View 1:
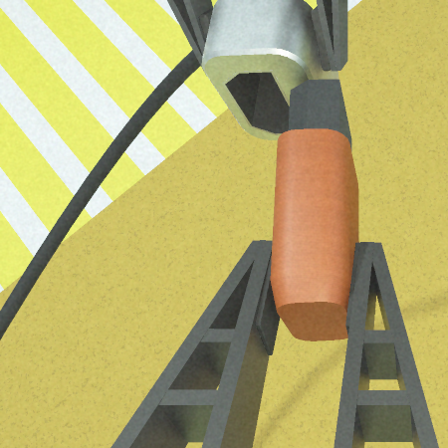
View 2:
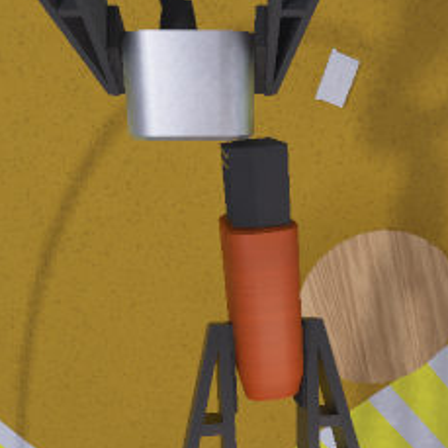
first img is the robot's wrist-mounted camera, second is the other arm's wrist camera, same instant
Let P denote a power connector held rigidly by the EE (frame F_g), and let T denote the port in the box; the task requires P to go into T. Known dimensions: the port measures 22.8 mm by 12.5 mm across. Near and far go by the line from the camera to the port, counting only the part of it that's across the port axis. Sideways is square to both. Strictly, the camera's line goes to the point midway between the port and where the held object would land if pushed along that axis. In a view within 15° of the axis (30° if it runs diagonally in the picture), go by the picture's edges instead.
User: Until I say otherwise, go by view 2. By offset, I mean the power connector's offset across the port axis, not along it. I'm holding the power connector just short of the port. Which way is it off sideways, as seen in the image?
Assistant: Right.
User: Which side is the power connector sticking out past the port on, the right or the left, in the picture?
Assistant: right
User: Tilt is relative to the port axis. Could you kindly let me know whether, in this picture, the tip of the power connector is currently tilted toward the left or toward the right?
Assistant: The tip is tilted toward the left.
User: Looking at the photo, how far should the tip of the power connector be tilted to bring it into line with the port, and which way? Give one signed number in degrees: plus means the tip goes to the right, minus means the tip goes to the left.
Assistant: 5°
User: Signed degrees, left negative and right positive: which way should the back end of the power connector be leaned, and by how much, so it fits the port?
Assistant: -5°
